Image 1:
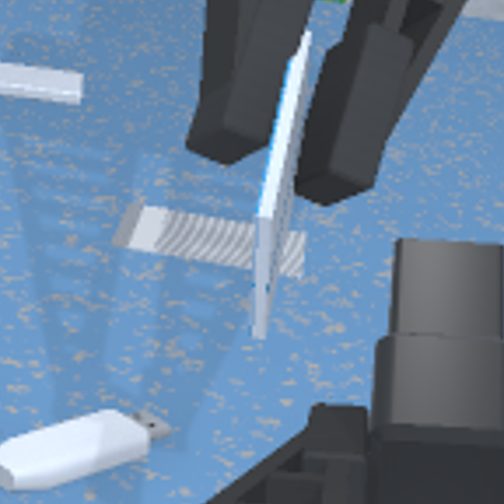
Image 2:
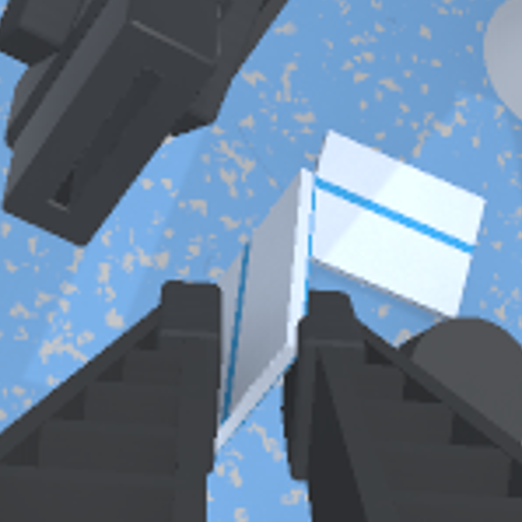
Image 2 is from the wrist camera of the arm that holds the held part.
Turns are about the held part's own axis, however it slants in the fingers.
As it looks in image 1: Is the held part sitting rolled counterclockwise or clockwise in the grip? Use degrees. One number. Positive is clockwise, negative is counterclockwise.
-25
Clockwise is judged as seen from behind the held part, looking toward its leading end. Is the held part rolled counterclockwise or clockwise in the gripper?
Clockwise
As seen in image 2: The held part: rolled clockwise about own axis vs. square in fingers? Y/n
Yes
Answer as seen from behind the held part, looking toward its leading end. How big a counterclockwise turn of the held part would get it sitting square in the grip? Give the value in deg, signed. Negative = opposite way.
25
